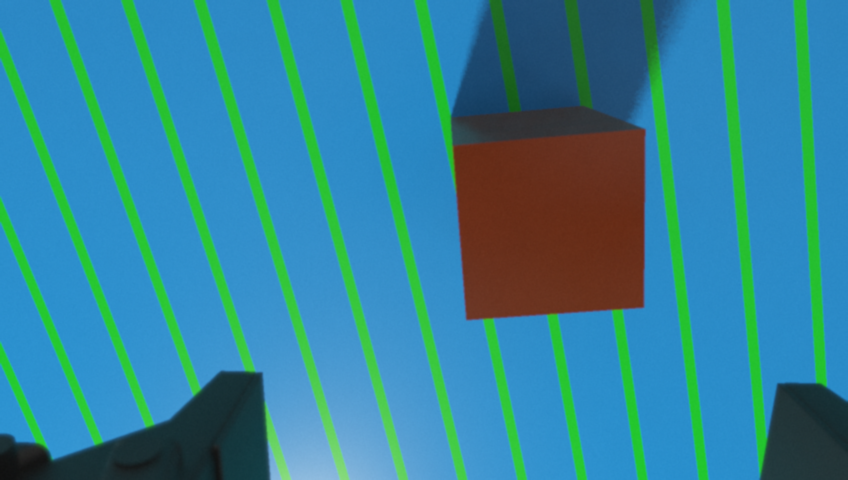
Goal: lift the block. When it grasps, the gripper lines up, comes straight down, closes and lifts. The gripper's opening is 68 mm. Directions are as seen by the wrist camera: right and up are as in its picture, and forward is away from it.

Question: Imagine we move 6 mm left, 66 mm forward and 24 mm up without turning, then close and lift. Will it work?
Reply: No

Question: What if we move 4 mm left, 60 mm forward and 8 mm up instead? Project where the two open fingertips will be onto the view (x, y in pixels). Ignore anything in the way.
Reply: (313, 327) and (605, 333)

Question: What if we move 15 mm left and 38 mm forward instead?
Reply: (237, 382) and (580, 389)

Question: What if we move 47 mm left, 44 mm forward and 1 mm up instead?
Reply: (96, 370) and (420, 377)

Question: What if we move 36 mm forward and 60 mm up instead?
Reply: (314, 80) and (662, 82)

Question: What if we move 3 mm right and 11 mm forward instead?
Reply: (302, 420) and (740, 430)
